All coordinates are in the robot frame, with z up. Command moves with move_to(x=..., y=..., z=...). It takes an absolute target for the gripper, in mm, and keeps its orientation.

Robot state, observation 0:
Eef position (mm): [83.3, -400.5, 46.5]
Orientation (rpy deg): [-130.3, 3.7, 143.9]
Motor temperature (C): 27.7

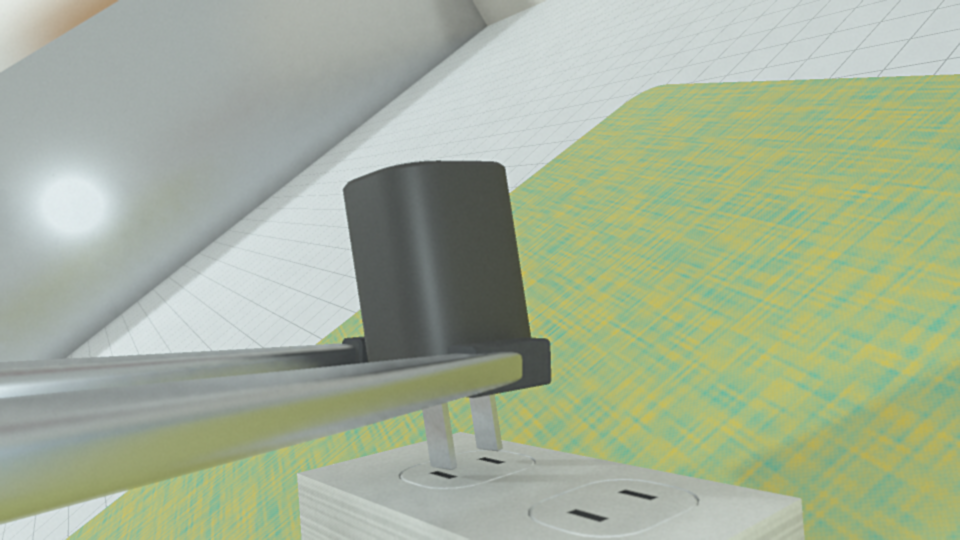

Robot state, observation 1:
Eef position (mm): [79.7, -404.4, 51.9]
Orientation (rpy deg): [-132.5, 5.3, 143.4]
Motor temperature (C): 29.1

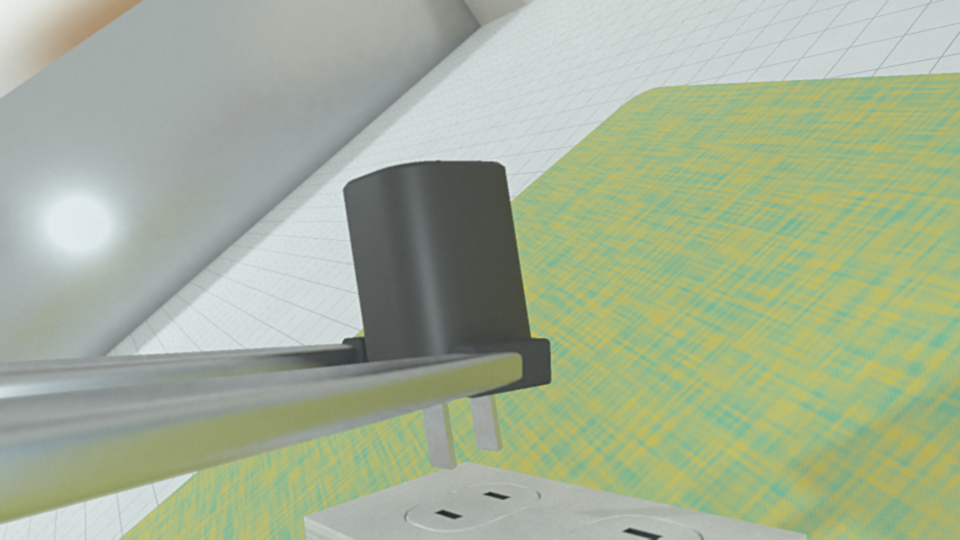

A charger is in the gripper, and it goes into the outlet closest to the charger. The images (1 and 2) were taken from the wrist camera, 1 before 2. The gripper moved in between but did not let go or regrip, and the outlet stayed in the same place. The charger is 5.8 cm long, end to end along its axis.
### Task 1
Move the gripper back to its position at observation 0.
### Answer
move_to(x=83.3, y=-400.5, z=46.5)
